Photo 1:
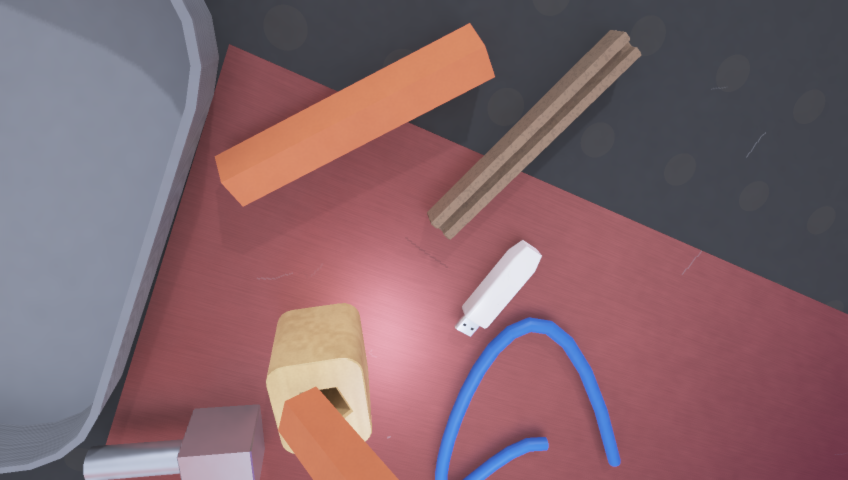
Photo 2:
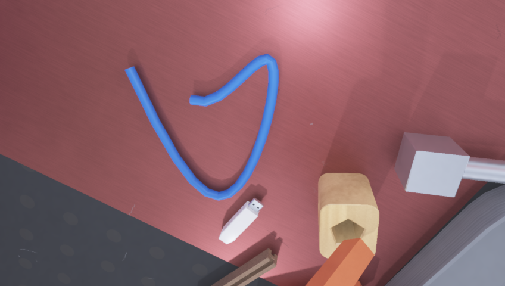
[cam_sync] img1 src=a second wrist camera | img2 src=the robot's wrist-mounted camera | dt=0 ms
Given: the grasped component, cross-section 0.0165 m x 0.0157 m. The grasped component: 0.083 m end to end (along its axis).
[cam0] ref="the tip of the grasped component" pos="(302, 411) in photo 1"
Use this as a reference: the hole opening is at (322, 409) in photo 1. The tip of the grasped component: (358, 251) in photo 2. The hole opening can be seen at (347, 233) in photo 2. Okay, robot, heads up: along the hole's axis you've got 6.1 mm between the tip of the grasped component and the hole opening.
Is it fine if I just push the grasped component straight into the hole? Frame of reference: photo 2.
Not yet. Tilt the grasped component's back end 29° right and 10° farther from the camera, pivoting on its leading end. Turn it 5° counterclockwise, as seen from its back end. Shift the grasped component 3.7 mm left and 6.7 mm closer to the camera. Then slide it straight in.
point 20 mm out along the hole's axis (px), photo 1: (320, 458)
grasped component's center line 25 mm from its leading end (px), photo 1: (345, 464)
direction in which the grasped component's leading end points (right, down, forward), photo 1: [-0.64, -0.35, 0.69]
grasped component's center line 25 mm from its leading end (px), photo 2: (336, 280)
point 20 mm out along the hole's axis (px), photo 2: (352, 262)
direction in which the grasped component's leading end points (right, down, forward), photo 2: [0.63, -0.29, 0.72]
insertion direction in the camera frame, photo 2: [0.15, -0.40, 0.90]
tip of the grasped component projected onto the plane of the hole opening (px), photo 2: (356, 242)
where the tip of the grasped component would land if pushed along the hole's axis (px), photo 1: (303, 397)
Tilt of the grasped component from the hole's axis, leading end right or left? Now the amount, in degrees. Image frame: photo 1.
left, 31°
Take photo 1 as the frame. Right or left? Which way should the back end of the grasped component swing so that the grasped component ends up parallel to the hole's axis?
left
